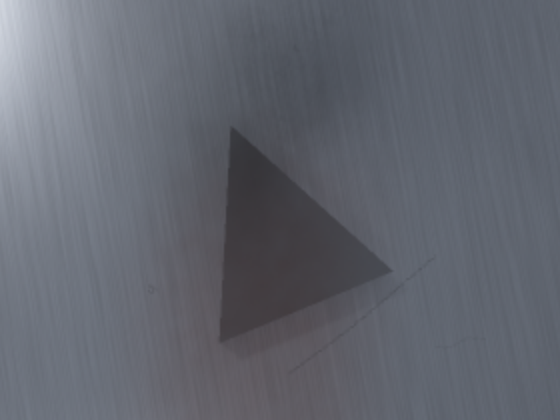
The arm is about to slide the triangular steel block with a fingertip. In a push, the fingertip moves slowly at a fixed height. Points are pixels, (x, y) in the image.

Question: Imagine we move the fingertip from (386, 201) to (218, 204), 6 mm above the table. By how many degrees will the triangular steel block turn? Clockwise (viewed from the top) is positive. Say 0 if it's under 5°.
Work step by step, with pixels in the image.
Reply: In the image, it goes mostly left.
The center of mass is at (280, 247).
The push's line passes above the center of mass.
Pushing left, above the center of mass, turns it counterclockwise.
Answer: -30
